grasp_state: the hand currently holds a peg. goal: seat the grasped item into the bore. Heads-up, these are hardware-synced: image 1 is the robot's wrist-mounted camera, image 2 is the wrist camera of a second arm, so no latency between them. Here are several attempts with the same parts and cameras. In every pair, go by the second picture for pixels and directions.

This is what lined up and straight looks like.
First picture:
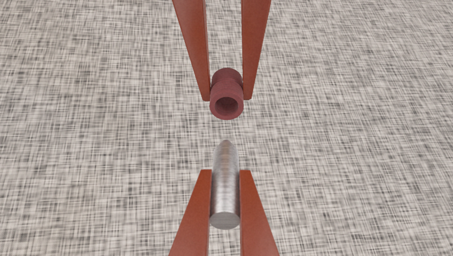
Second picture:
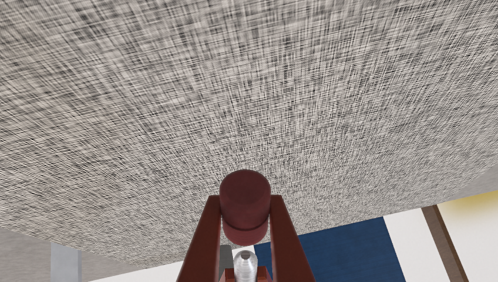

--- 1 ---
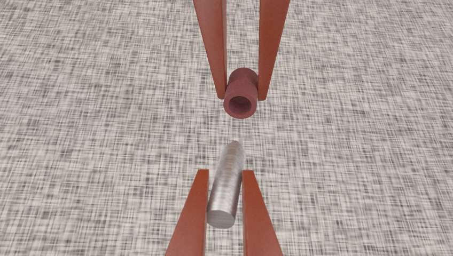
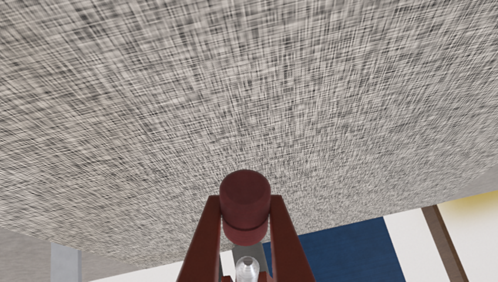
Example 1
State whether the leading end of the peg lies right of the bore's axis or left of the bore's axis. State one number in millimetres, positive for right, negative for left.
1.0

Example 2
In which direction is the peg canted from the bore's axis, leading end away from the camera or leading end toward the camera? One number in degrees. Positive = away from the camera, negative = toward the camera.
1

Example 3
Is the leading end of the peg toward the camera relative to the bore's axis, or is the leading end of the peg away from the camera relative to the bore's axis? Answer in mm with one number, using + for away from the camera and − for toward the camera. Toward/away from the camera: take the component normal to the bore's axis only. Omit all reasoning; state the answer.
-1.2

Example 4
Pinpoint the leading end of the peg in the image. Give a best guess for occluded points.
[248, 261]

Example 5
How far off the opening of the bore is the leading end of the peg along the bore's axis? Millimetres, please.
28.5 mm

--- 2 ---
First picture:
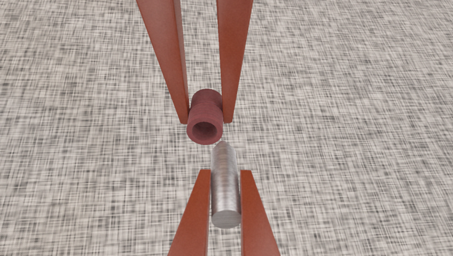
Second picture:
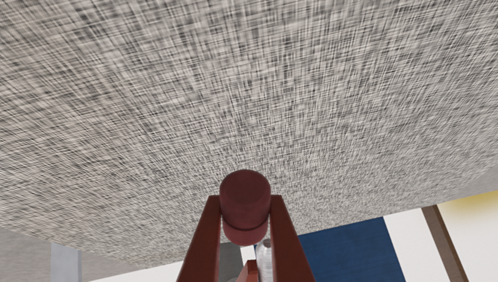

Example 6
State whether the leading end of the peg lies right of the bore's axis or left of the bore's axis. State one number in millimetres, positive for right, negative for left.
8.6

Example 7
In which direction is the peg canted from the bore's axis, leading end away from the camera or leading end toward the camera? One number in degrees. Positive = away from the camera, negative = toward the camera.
1

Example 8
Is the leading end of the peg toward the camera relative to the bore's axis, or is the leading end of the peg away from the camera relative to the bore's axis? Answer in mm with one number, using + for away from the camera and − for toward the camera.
-1.4

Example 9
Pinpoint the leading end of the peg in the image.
[268, 243]

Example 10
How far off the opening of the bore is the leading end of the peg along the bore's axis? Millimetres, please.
10.6 mm
